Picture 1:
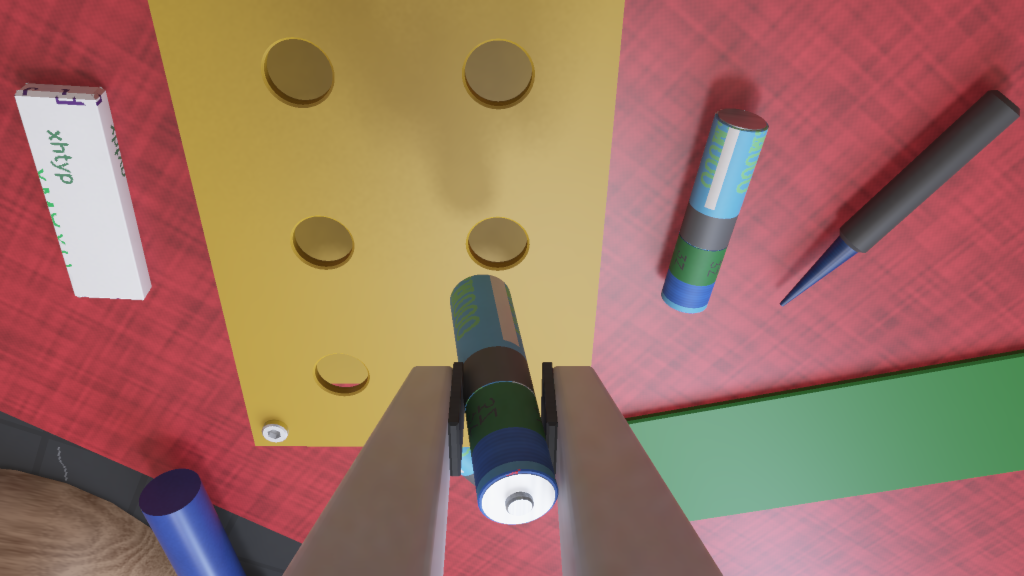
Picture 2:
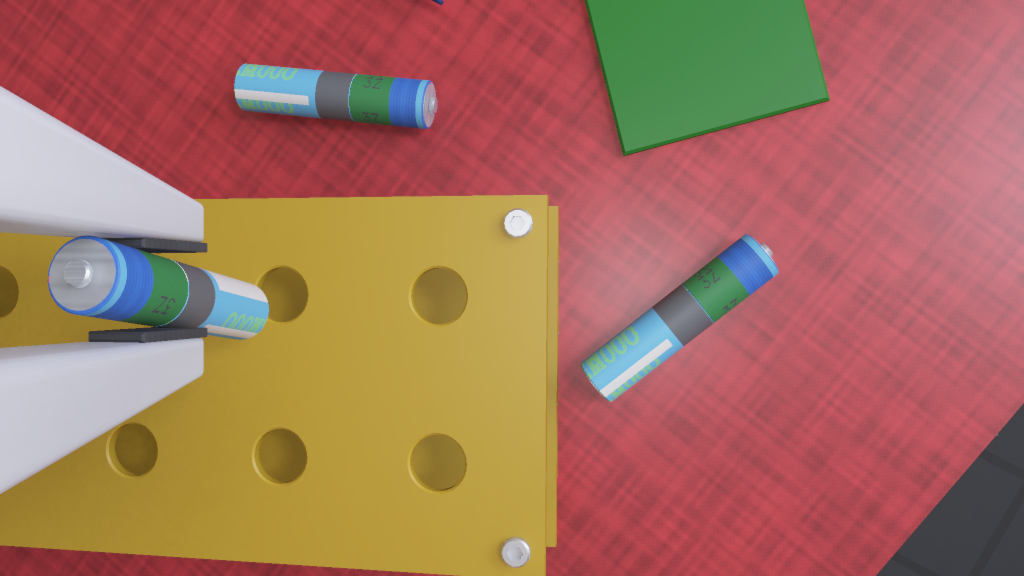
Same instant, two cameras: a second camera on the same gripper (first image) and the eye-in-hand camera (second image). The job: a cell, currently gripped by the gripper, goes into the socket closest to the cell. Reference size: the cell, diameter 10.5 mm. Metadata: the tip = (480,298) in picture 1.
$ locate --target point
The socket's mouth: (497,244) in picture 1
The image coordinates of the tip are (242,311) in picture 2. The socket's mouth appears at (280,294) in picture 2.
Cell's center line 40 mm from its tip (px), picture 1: (514,475)
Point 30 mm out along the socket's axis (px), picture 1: (496,346)
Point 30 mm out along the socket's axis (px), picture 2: (202,295)
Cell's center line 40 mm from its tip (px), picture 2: (101,279)
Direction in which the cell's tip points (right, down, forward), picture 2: [0.16, 0.13, 0.98]
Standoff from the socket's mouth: 16.6 mm
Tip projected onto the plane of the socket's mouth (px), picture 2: (282,309)
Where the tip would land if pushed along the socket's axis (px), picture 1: (482,246)

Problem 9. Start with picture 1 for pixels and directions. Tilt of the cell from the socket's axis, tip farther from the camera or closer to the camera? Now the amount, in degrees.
0°
